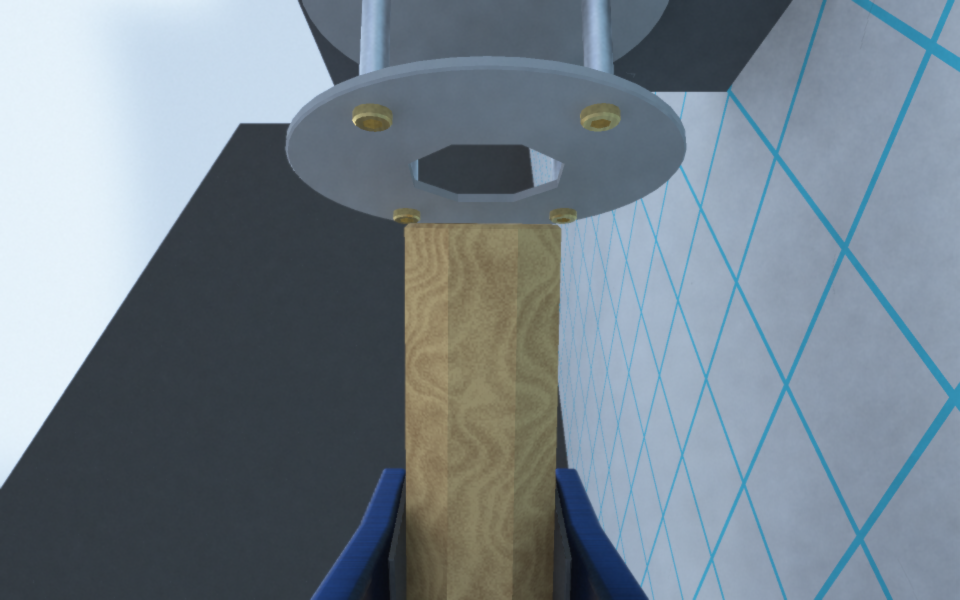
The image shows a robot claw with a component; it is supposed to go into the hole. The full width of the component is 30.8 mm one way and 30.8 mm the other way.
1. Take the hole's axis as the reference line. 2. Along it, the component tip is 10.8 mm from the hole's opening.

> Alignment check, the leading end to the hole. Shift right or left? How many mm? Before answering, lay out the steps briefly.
Leading end at x=483, y=223, hole at x=486, y=176
Gap along the axis ≈ 10.8 mm
Pushed straight in, it lands at x=483, y=174
Its miss has a component of 3.1 px left
Scale that way ≈ 4.76 px/mm
Offset = 3.1 / 4.76 = 0.7 mm
Answer: right, 0.7 mm
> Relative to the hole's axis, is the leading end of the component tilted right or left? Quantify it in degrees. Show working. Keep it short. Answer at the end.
Leading end at x=483, y=223
50 mm back along its center line: x=480, y=457
If it were straight, that would be at x=483, y=474
The difference has a component of 2.8 px left
At about 4.92 px/mm, that's 2.8 / 4.92 = 0.6 mm
Its tail end leans asin(0.6 / 50) = 1° that way, so its leading end points right
Answer: right, 1°
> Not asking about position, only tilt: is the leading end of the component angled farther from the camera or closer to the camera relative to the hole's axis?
closer
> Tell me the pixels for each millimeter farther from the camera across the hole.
1.8
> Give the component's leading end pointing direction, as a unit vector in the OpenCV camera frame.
[0.01, -0.99, -0.12]
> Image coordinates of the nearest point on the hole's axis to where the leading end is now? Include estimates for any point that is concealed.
x=486, y=225
